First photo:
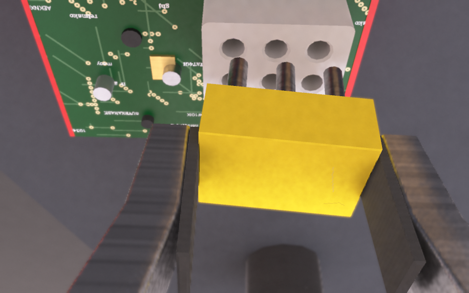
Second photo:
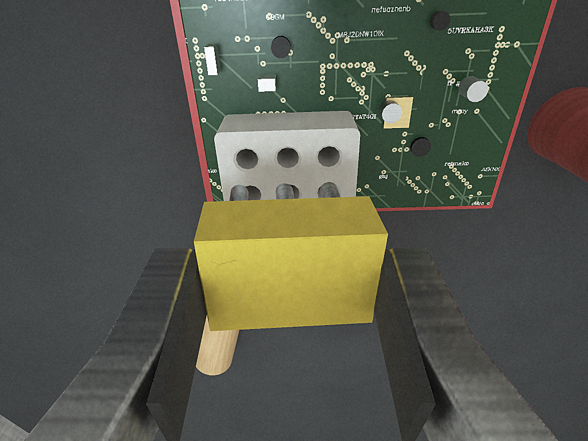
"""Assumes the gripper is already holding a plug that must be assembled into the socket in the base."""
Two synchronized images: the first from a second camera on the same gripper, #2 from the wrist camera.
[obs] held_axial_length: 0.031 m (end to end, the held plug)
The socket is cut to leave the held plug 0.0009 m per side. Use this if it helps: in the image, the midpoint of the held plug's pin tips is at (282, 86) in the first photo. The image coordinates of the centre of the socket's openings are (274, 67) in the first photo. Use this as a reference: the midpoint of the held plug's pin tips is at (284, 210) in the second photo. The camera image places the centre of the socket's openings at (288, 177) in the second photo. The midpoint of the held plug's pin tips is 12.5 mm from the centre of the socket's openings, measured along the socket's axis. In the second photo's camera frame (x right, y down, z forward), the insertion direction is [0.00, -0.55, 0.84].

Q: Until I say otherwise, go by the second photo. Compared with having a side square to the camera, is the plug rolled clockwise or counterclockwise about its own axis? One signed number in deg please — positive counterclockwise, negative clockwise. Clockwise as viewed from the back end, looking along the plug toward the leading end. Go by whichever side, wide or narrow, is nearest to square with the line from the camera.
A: -4
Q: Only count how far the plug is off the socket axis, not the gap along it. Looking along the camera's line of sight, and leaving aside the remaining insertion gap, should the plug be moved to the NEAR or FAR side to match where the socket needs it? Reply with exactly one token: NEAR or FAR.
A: NEAR
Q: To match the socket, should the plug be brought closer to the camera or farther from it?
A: Closer
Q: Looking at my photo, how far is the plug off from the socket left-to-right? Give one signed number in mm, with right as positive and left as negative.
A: -0.9 mm
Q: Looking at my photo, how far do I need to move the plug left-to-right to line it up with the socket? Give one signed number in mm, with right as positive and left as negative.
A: +0.9 mm
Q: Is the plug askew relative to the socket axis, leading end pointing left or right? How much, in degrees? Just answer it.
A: 4 degrees left
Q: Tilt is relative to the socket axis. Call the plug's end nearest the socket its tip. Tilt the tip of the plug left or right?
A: Right
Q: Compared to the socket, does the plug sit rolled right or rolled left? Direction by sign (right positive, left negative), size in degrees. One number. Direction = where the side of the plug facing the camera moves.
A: 2
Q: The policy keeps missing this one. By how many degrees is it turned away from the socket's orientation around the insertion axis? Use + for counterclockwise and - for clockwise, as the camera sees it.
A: -2°
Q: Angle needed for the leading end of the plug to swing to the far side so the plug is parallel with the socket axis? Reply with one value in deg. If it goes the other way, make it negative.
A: 0
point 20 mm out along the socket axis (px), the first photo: (278, 116)
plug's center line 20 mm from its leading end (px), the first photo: (282, 143)
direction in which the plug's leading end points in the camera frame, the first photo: [0.07, -0.75, 0.66]
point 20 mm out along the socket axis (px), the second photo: (287, 212)
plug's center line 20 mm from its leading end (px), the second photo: (289, 255)
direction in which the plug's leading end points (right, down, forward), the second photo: [-0.07, -0.54, 0.84]
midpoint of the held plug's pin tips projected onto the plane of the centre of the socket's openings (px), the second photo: (285, 188)
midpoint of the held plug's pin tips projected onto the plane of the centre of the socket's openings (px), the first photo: (279, 57)
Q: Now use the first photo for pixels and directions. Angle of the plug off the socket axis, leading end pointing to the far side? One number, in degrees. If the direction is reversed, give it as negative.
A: 1
